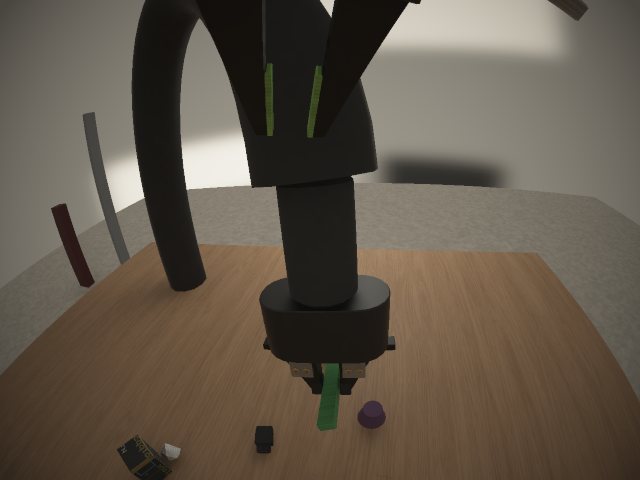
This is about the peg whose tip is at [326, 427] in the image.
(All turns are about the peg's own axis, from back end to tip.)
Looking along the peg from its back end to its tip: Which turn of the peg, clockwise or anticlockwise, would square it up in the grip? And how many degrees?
16.8 deg anticlockwise
